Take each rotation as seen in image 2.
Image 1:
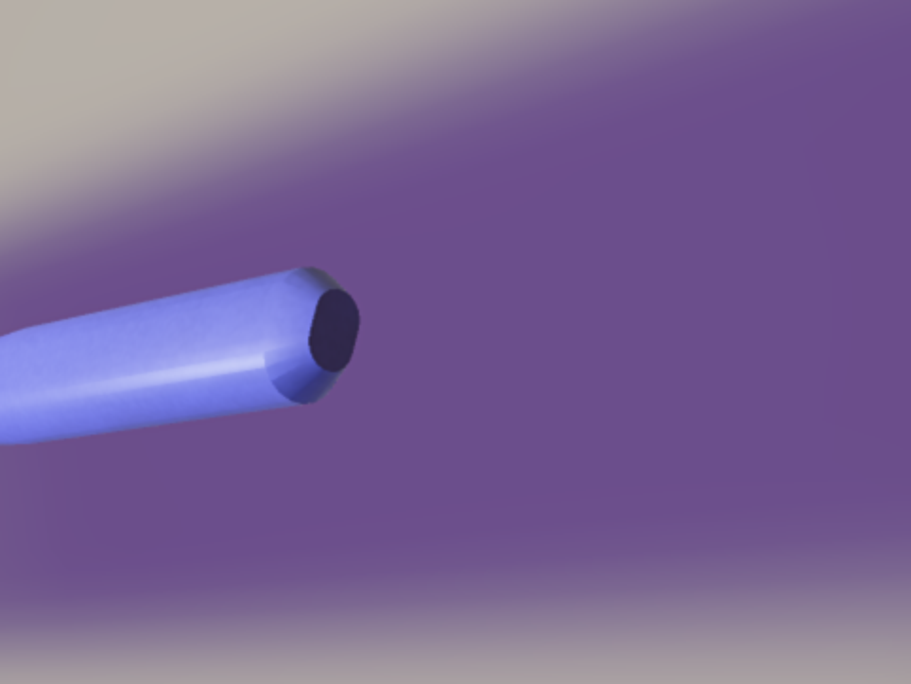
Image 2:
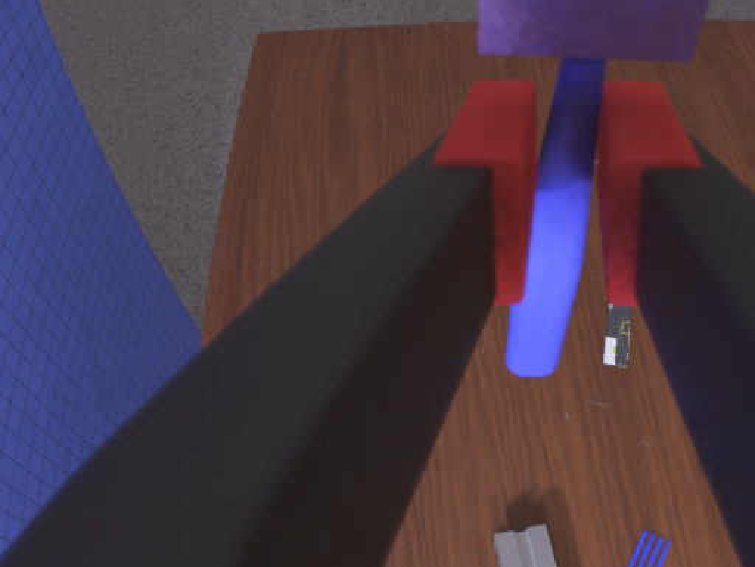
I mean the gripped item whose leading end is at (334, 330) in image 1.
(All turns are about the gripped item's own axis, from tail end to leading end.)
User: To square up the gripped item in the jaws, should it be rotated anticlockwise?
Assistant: No
